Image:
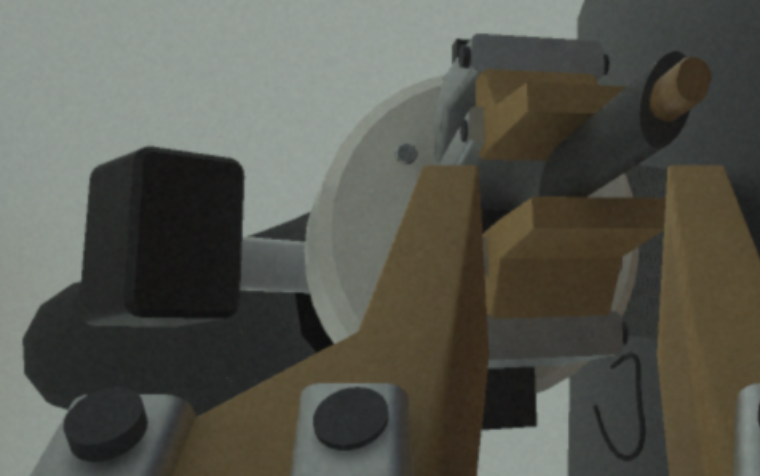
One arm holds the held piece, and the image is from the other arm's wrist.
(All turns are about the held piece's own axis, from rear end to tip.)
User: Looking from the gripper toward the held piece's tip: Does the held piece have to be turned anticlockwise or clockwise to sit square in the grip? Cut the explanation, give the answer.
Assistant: clockwise
